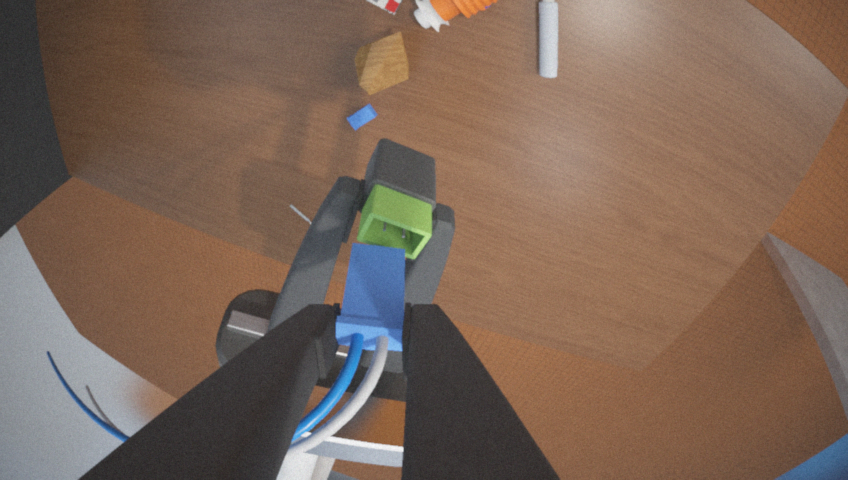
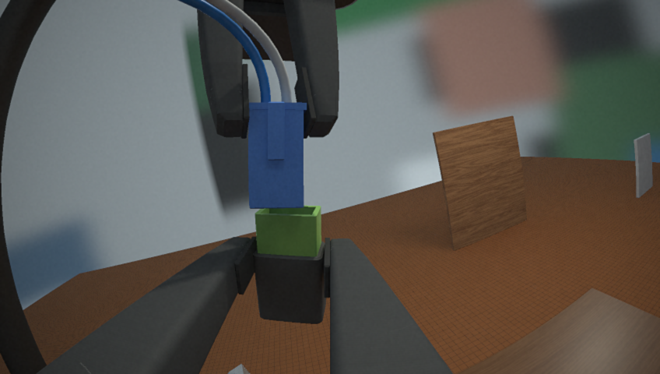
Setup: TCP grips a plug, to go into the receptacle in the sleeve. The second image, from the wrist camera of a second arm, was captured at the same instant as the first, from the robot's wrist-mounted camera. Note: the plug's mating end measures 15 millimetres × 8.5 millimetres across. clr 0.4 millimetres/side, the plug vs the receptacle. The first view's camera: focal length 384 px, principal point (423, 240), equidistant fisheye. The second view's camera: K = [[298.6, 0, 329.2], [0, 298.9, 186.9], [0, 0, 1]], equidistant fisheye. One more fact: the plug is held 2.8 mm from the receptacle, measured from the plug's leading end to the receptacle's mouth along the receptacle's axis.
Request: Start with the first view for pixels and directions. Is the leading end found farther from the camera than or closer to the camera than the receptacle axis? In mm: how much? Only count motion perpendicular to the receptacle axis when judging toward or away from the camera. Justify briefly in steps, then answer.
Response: The first view: leading end at (377, 256), receptacle at (393, 237)
The second view: leading end at (276, 206), receptacle at (288, 209)
Let g be the gap along the axis, d the offset away from the first view's camera, and s the offset to the right in the first view
s ≈ -4.0 mm
In the first view it looks 6.0 mm out along the axis: 0.72 g + 0.69 d + 0.02 s = 6.0
In the second view it looks 1.1 mm out along the axis: 0.97 g - 0.26 d + 0.02 s = 1.1
Solving: g = 2.8 mm, d = 5.9 mm
Answer: Farther, 5.9 mm
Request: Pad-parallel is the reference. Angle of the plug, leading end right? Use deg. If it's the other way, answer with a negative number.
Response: -1
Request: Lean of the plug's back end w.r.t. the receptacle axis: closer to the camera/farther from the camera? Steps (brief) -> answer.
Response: If it were straight, the plug would be seen about 49° from end-on
It's seen about 43° from end-on
Its back end leans 49 - 43 = 6° closer to the camera, so its leading end points farther from the camera
Answer: Closer
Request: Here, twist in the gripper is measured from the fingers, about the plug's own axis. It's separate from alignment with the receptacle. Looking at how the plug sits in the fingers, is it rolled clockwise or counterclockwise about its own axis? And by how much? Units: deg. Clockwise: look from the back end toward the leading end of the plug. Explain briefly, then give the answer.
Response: Across its leading end, its midline runs from (352, 253) to (402, 259)
Square in the fingers, that would run from (352, 256) to (403, 255)
So it's rolled about 11° clockwise
Answer: Clockwise, 11°
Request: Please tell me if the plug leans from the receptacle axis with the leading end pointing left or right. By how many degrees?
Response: Left, 1°
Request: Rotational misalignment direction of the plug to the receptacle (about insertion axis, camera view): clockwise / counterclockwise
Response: counterclockwise
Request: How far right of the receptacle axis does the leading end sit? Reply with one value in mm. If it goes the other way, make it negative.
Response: -4.0
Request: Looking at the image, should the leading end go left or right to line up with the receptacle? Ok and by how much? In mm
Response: Right, 4.0 mm
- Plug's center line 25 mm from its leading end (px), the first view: (371, 324)
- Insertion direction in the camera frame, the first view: [0.02, -0.72, 0.69]
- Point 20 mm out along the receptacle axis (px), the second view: (287, 144)
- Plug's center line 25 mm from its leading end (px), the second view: (276, 118)
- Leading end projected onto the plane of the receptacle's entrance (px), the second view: (276, 215)
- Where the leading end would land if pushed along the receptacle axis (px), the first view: (378, 249)
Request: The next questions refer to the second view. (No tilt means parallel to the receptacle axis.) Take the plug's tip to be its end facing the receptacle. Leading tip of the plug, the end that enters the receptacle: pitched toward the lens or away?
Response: Toward the lens
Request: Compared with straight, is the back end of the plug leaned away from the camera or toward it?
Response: Away from the camera
